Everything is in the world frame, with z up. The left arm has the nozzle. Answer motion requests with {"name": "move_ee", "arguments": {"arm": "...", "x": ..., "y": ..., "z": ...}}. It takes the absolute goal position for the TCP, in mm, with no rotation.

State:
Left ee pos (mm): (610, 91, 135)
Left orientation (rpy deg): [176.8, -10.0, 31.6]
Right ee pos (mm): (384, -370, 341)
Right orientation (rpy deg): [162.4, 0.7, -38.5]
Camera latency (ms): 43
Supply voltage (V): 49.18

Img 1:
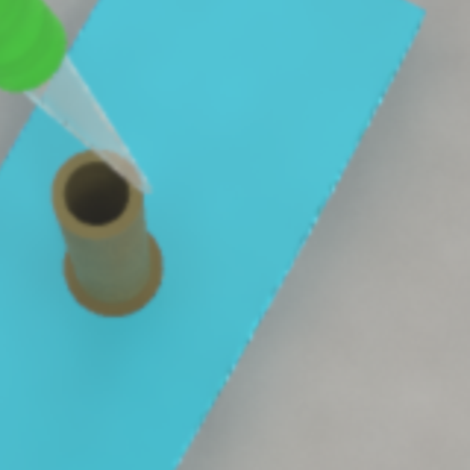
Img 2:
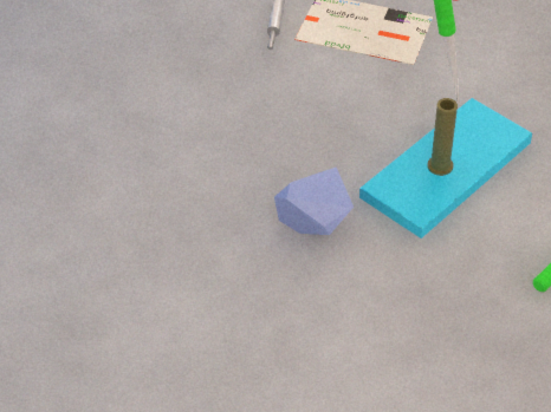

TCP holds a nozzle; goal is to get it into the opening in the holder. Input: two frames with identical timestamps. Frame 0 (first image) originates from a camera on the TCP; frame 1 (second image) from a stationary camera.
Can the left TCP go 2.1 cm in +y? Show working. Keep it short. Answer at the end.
Now at (610, 91, 135)
Move by (0, 21, 0)
x: 610 + 0 = 610
y: 91 + 21 = 112
z: 135 + 0 = 135
Final answer: {"name": "move_ee", "arguments": {"arm": "left", "x": 610, "y": 112, "z": 135}}
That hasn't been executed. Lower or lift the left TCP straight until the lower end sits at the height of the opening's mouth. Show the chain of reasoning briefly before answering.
Now at (610, 91, 135)
Move by (0, 0, -3)
x: 610 + 0 = 610
y: 91 + 0 = 91
z: 135 - 3 = 132
Final answer: {"name": "move_ee", "arguments": {"arm": "left", "x": 610, "y": 91, "z": 132}}
